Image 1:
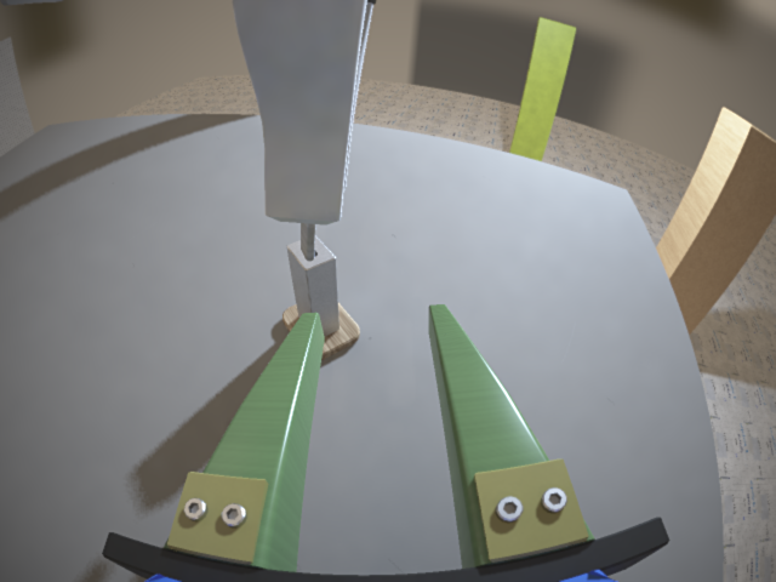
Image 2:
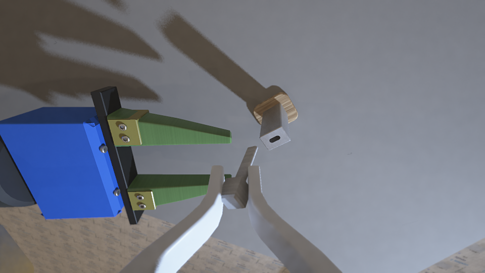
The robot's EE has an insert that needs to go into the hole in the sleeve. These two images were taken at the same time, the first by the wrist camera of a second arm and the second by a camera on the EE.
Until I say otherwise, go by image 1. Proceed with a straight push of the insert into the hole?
Not yet. Tilt the insert's rear end 5° left and 10° away from the camera, pivoting on its tip. Twist it 7° counterclockwise, as seen from its rear end. Shift the insert 1 mm right and 13 mm away from the camera. Then guide it straight in.

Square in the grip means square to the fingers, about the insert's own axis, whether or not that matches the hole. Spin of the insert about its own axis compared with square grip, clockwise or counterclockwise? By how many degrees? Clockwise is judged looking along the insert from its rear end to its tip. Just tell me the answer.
Counterclockwise, 29°
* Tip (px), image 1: (307, 252)
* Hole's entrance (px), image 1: (310, 251)
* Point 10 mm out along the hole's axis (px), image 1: (308, 228)
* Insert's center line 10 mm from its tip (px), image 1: (307, 230)
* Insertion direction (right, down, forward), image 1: [-0.07, 0.70, 0.71]
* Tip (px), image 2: (252, 148)
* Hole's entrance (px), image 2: (274, 139)
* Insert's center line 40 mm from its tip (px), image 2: (231, 203)
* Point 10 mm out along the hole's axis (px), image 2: (274, 147)
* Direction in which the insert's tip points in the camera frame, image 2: [0.29, -0.59, 0.75]
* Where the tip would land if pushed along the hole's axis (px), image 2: (254, 139)
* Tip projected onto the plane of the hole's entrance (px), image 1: (310, 276)

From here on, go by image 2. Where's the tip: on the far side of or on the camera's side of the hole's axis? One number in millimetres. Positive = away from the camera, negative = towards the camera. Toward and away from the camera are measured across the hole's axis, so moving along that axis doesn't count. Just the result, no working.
2

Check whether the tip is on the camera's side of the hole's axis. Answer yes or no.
No

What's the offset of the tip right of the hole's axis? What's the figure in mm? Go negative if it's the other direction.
-13

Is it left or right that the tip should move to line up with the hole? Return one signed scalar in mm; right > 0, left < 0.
13
